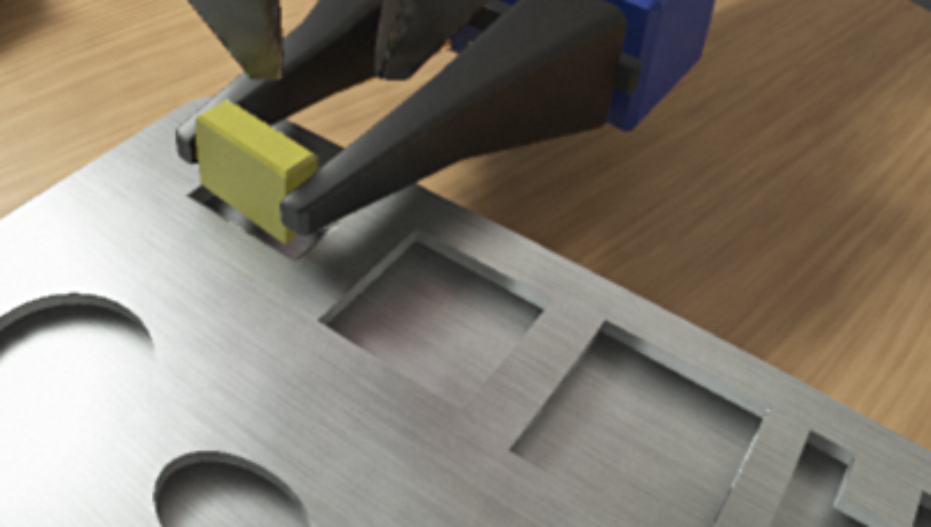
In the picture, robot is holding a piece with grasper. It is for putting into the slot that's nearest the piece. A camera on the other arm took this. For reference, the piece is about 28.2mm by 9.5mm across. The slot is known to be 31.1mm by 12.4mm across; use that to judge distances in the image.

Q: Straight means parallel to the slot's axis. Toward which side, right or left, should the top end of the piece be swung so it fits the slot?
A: left

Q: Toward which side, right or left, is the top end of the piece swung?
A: right

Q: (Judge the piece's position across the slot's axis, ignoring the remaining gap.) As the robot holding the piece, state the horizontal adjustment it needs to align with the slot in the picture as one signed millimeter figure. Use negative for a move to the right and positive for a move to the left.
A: -1.1 mm

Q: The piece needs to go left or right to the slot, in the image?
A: Right

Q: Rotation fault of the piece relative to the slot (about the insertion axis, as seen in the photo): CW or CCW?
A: CW

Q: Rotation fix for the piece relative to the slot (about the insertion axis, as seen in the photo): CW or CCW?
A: CCW

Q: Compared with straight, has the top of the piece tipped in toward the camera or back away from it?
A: It has tipped 2.4 degrees in toward the camera.

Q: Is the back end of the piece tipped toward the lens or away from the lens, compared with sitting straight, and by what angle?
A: Toward the lens, 2.4°

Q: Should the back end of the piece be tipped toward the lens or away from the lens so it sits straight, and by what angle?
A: Away from the lens, 2.4°
